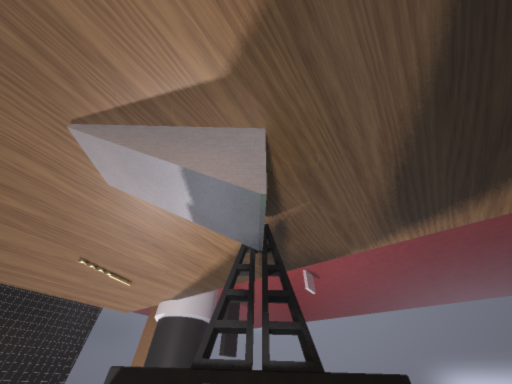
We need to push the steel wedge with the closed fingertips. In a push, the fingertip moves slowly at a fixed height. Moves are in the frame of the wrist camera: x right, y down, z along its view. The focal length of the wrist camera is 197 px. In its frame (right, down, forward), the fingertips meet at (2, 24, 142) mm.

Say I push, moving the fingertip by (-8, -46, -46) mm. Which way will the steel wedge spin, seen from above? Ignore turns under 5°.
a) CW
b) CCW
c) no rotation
b

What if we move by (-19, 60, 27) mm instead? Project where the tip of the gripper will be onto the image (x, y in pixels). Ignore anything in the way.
(236, 290)

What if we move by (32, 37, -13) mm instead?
(307, 286)

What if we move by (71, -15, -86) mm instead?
(510, 224)
